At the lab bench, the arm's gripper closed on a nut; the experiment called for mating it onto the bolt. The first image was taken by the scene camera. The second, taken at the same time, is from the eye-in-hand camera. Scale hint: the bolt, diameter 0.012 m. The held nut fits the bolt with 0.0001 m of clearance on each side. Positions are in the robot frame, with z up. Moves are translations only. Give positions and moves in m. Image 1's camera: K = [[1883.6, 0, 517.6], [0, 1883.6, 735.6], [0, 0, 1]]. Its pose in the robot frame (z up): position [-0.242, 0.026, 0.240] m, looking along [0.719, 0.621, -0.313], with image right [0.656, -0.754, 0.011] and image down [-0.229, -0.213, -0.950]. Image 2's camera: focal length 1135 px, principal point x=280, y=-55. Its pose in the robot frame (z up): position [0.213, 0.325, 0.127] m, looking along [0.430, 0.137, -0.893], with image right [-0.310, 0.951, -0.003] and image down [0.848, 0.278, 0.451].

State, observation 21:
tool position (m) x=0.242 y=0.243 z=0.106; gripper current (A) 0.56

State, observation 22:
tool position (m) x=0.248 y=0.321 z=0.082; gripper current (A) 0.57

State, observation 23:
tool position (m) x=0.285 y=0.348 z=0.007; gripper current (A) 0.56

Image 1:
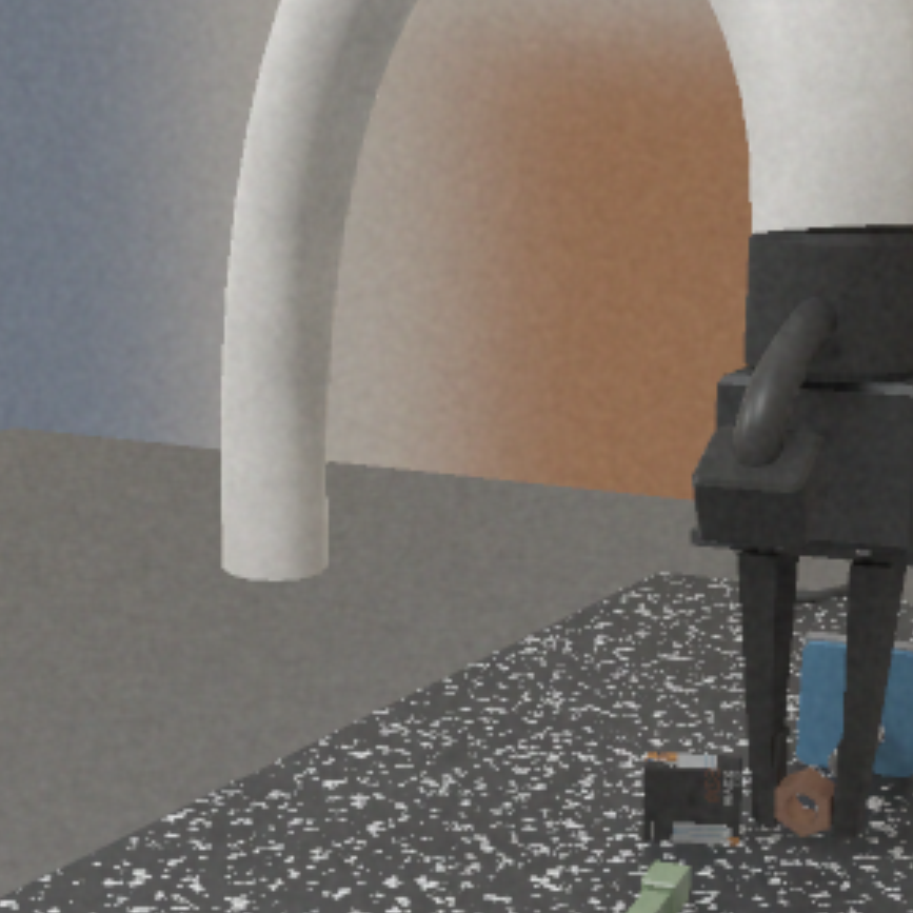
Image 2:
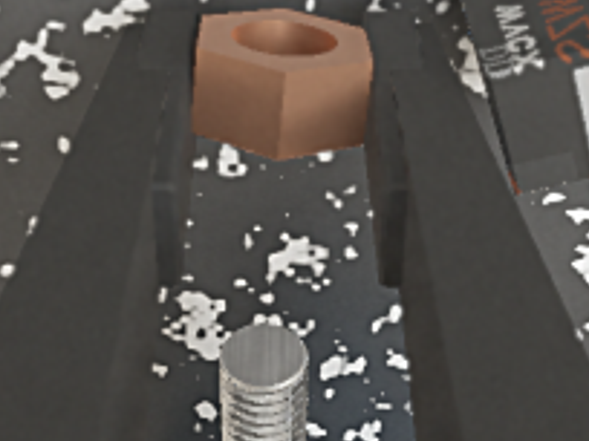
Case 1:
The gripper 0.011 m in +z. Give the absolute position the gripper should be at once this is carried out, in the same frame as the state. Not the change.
x=0.285 y=0.348 z=0.018
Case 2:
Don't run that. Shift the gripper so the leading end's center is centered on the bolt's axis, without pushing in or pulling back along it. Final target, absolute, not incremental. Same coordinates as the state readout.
x=0.286 y=0.346 z=0.006
